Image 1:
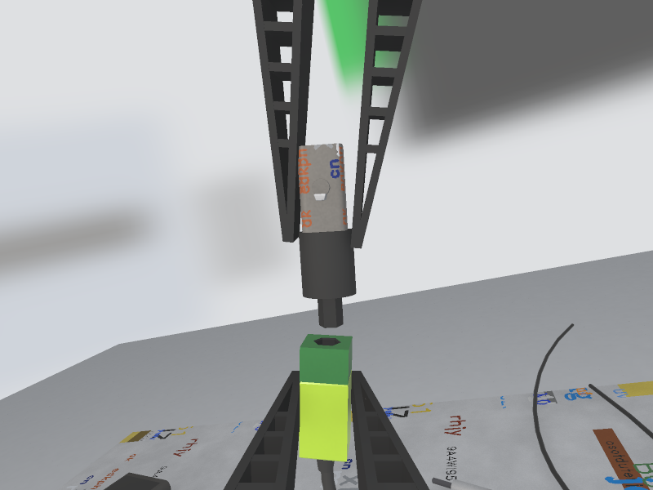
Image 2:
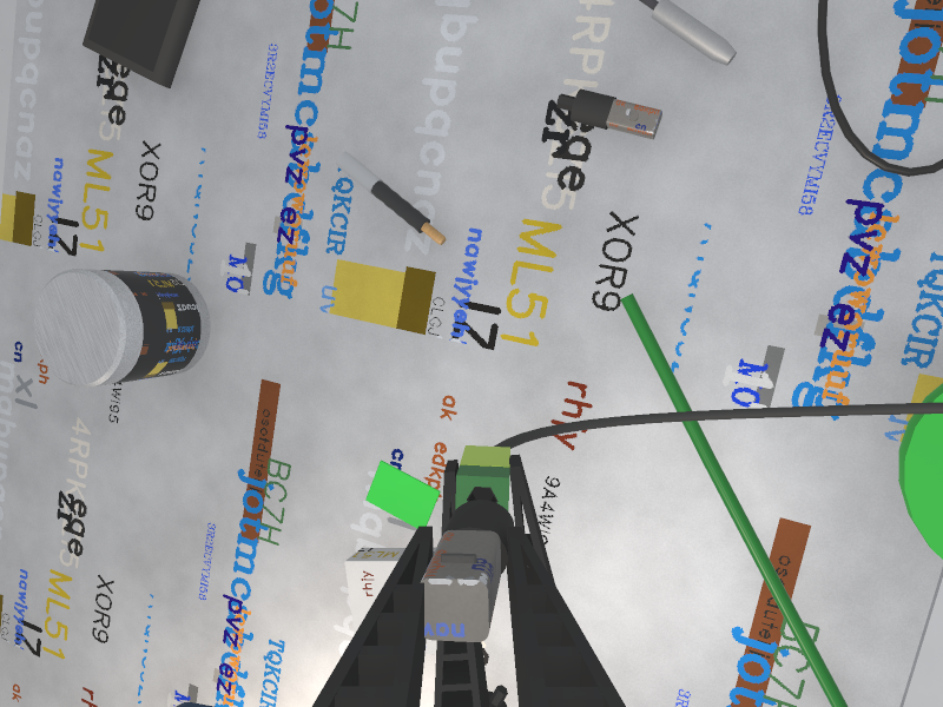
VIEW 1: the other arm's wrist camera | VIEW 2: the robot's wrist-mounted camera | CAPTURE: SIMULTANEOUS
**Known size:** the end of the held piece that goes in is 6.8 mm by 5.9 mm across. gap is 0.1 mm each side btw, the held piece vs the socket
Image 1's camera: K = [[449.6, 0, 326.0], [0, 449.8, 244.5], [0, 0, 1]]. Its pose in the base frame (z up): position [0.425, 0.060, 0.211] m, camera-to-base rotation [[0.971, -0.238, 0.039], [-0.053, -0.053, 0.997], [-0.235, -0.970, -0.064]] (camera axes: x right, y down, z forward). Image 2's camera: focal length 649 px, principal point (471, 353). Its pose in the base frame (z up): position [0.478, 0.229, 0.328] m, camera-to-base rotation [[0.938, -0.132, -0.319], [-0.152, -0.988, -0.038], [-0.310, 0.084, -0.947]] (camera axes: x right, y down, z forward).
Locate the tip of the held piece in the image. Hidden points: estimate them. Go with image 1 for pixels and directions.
(331, 325)

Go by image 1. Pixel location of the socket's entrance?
(327, 341)

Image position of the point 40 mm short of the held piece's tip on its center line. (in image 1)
(322, 180)

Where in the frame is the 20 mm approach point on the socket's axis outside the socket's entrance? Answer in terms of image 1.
(328, 271)

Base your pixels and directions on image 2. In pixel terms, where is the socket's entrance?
(482, 500)

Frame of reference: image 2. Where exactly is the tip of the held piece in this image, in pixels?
(486, 512)

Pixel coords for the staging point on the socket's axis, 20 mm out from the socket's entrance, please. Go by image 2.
(477, 529)

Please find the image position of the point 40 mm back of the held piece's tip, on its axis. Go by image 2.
(461, 586)

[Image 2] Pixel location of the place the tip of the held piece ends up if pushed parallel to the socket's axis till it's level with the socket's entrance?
(487, 505)

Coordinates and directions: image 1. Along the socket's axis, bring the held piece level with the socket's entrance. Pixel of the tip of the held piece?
(331, 343)

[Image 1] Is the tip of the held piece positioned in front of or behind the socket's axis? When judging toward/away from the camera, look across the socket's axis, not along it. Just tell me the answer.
in front

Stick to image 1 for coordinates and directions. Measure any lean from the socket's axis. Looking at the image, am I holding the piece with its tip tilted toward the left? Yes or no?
No

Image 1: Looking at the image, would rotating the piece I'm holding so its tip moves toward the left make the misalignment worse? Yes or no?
No

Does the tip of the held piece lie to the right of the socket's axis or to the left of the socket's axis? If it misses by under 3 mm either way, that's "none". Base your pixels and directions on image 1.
none

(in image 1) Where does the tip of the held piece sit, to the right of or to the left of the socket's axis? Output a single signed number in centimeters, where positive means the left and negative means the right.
-0.11

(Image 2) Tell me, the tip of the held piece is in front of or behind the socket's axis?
behind

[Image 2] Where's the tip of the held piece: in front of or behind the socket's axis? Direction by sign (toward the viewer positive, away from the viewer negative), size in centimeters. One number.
-0.12
